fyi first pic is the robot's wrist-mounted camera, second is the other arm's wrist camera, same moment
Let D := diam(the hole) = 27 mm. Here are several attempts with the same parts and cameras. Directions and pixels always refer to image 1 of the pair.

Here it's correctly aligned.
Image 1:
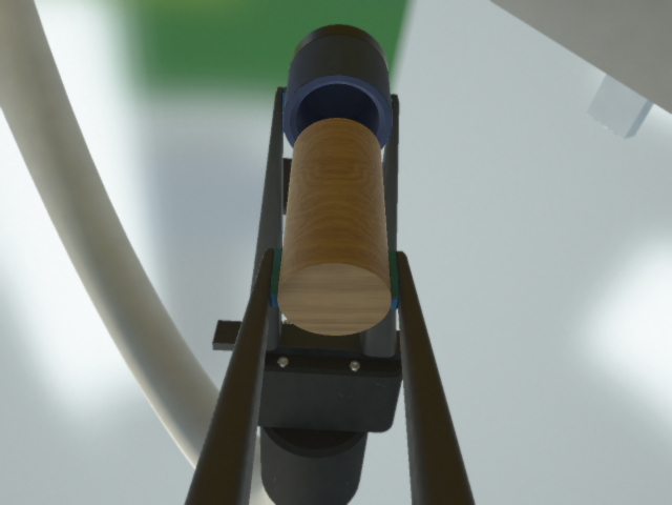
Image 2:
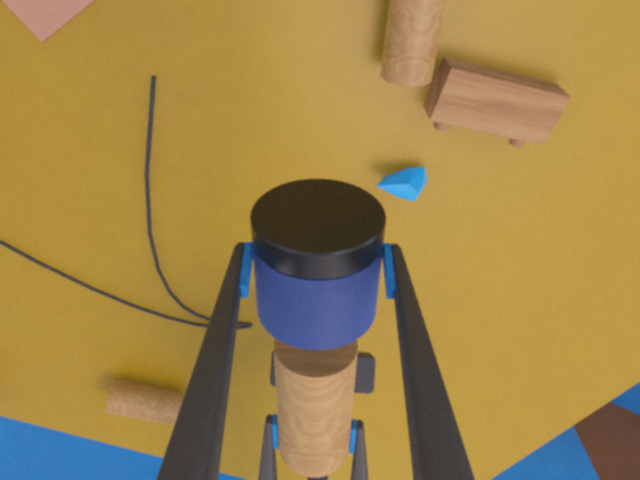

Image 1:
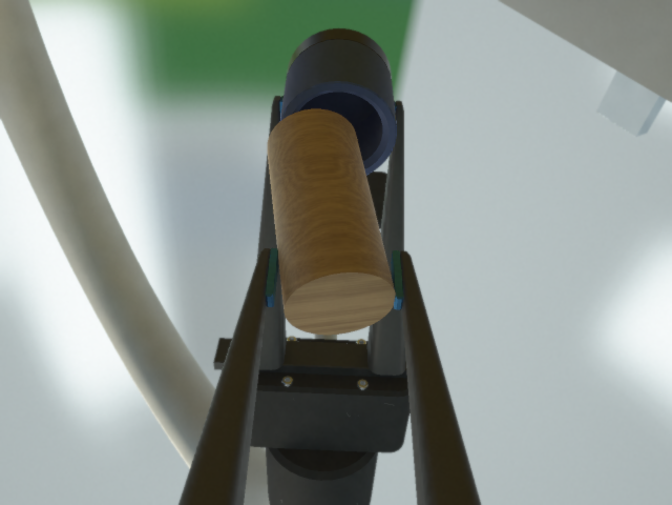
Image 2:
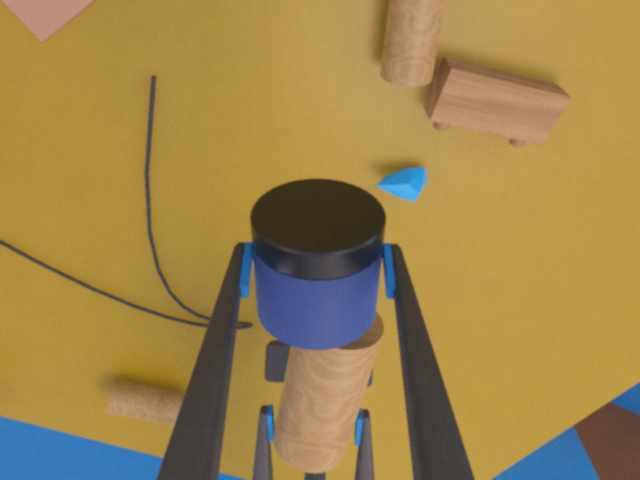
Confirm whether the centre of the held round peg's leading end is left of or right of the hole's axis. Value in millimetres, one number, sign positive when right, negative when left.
-7.4
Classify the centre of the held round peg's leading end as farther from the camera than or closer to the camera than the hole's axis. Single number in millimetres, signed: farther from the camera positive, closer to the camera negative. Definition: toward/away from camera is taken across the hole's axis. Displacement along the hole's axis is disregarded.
0.5
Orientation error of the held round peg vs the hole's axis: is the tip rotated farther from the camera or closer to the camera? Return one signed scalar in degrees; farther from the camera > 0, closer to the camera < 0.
-6
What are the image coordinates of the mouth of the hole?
(337, 135)
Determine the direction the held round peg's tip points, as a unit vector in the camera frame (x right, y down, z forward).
[-0.13, -0.79, 0.59]

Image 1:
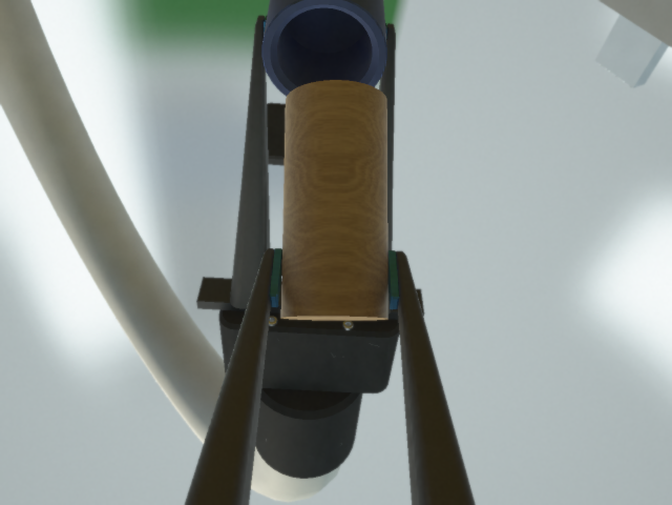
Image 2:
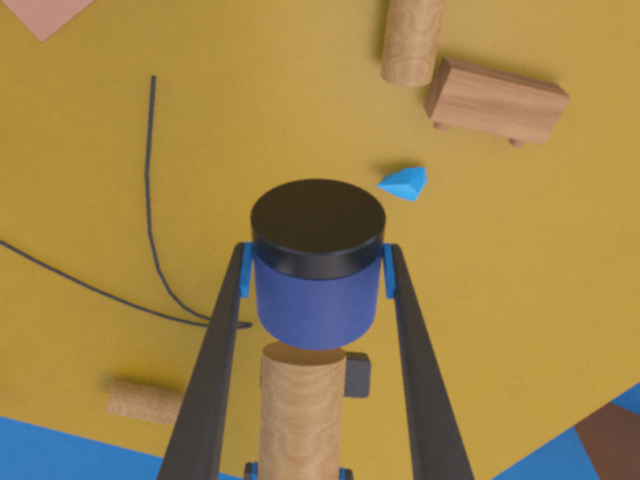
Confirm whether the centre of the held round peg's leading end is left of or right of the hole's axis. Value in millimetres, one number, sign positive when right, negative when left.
3.6
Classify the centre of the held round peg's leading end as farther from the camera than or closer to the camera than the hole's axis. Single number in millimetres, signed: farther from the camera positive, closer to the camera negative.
1.0
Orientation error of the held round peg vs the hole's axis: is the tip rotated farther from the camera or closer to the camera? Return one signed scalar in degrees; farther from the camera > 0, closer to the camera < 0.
-30
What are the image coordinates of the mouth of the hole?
(324, 57)
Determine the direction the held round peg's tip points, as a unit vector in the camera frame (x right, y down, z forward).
[0.01, -0.99, 0.14]

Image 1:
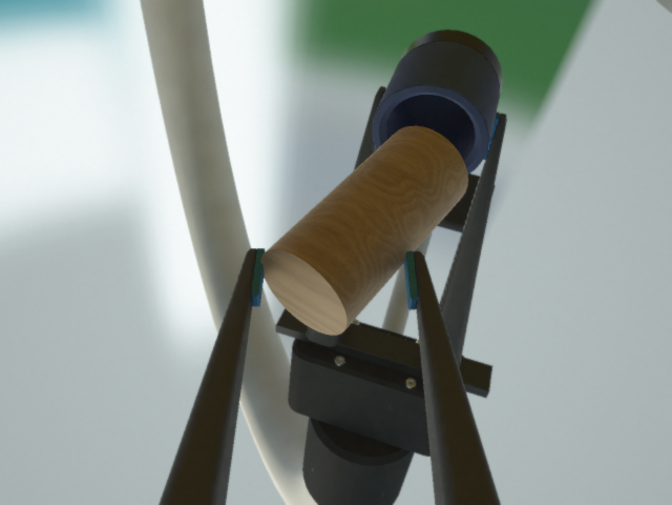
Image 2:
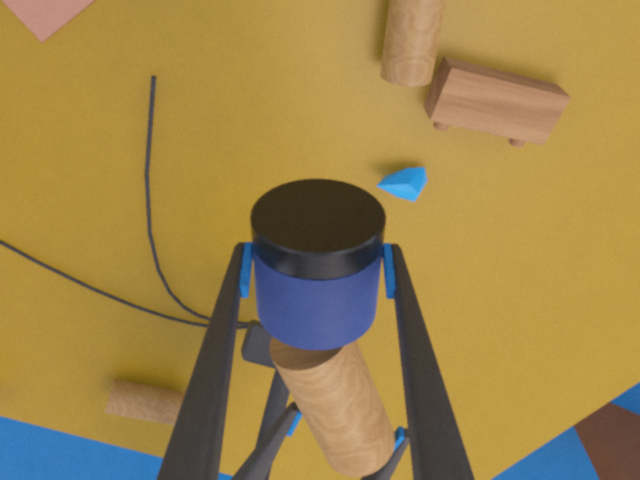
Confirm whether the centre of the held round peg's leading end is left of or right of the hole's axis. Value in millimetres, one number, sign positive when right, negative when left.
2.1
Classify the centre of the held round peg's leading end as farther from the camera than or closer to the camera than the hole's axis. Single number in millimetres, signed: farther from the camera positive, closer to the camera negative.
0.9
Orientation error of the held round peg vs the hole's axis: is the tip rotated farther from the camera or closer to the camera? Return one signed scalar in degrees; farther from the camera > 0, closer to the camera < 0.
-5
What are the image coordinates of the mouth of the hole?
(428, 138)
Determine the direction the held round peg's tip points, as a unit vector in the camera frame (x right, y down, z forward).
[0.61, -0.62, 0.49]
